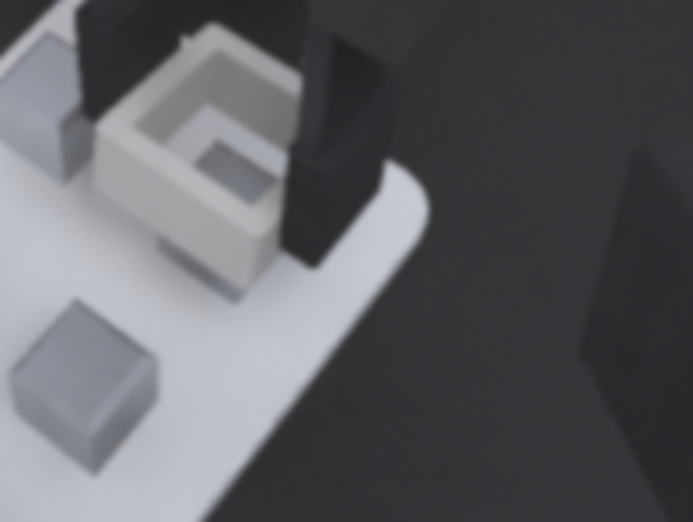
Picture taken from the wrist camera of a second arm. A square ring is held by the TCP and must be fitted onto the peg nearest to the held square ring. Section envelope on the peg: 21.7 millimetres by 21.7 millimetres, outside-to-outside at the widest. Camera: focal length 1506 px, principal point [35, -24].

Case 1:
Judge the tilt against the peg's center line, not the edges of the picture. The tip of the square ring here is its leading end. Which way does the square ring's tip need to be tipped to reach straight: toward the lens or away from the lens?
Away from the lens, by 8°.
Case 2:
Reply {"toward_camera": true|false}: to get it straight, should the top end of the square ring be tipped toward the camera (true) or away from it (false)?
{"toward_camera": true}
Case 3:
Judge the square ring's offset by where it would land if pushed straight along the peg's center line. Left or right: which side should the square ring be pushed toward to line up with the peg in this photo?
right
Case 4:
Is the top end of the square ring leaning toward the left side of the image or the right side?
Right side
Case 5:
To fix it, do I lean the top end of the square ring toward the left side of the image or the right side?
Left side
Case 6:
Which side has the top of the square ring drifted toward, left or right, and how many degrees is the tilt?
Right, 6°
